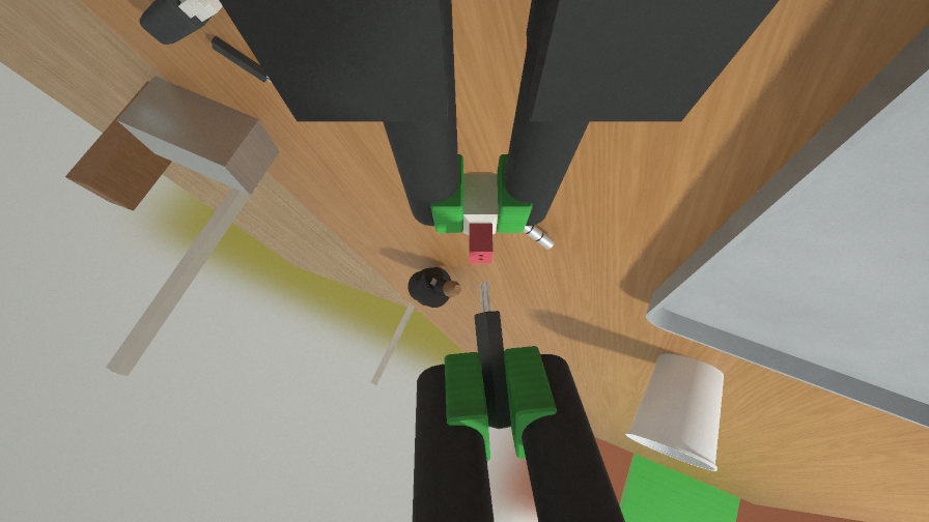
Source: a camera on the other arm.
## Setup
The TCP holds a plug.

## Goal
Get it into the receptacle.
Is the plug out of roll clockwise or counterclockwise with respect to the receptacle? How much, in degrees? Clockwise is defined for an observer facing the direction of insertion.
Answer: Unclear from this view: somewhere between 49 deg clockwise and 16 deg clockwise. I'd look again from closer, or from another side.

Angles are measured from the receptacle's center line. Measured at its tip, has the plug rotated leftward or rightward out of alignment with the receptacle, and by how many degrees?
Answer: Leftward, 5°

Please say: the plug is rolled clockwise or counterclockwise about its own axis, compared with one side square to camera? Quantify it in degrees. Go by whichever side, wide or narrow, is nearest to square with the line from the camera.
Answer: Hard to tell from this view: probably between 40 deg clockwise and 8 deg clockwise. I'd look again from closer, or from another side.

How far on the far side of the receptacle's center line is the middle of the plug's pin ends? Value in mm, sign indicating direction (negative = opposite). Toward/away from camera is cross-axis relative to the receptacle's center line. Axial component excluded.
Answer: -9

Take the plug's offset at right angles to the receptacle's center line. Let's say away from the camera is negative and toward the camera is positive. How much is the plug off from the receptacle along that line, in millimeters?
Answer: +9 mm

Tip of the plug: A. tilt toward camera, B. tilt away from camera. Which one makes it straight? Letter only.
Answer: B

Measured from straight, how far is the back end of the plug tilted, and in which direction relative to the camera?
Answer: 10°, away from the camera

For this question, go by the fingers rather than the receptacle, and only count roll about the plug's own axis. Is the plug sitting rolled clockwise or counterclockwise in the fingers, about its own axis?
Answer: clockwise
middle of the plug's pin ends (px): [483, 282]
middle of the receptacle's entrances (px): [480, 257]
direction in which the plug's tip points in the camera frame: [-0.10, -0.98, 0.19]

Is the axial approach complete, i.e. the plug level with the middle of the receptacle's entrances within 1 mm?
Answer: no
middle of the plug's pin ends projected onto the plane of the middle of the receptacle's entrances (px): [482, 244]
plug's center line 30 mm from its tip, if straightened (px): [485, 417]
